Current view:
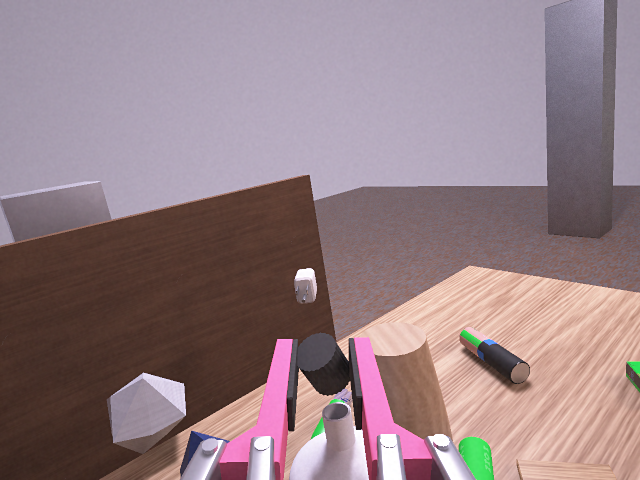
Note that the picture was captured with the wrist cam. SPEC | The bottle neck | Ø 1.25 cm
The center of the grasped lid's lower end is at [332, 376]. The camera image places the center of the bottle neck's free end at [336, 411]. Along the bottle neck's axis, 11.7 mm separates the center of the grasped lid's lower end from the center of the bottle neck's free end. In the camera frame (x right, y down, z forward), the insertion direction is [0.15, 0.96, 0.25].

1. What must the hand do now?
Swing the grasped lid's tail end 17° right and 20° away from the camera, pivoting on its leading end. Move the grasped lid 0.9 mm left and 8.2 mm toward the camera. Then guide it straight on.
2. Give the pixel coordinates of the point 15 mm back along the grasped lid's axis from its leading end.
[318, 356]
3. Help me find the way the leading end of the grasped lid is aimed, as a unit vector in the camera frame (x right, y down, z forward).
[0.40, 0.73, 0.55]
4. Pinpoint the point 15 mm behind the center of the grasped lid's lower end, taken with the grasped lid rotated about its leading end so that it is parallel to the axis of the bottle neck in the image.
[327, 345]
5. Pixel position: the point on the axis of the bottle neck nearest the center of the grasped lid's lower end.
[332, 387]
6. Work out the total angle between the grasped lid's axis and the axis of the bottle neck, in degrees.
26°
